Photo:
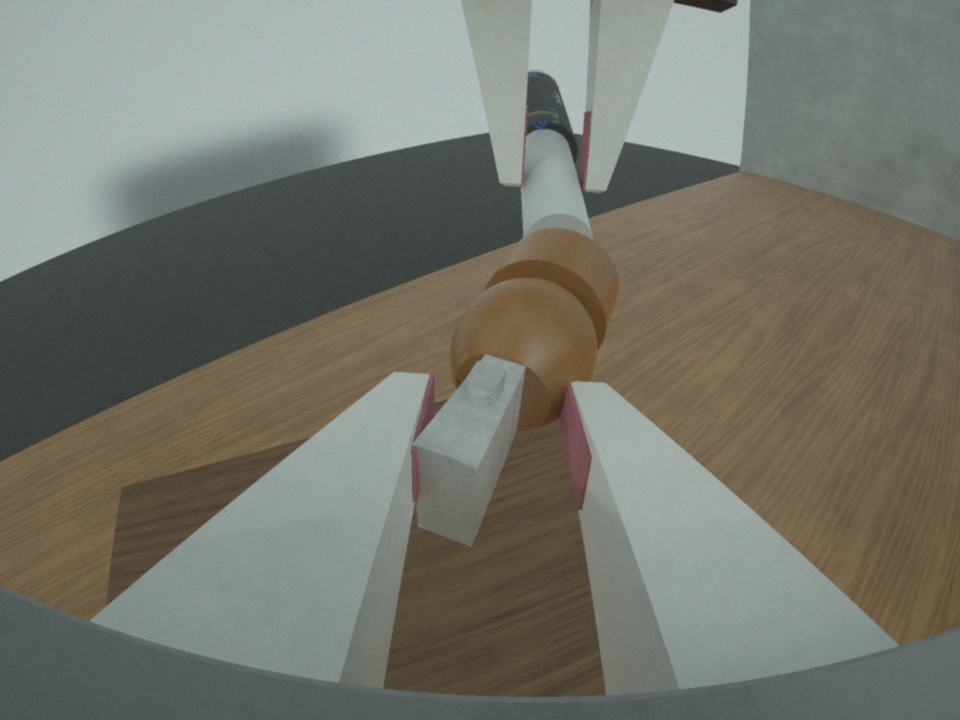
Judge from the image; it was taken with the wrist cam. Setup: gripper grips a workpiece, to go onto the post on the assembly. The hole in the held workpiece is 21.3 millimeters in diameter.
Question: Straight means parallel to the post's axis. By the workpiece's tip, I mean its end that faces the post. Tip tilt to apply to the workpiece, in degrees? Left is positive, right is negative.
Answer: +18°
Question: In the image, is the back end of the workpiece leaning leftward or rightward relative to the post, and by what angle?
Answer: Leftward, 18°
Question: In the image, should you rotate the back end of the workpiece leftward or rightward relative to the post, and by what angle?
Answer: Rightward, 18°
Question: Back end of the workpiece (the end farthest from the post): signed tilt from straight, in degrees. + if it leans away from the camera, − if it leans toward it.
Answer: -9°
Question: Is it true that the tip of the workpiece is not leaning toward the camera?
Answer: Yes
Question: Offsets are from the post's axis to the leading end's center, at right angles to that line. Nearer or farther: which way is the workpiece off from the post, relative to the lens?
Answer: Nearer
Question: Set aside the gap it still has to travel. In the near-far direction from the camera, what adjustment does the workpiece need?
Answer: Move it farther from the camera.
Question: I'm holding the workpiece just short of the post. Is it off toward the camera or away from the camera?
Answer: It's off toward the camera.
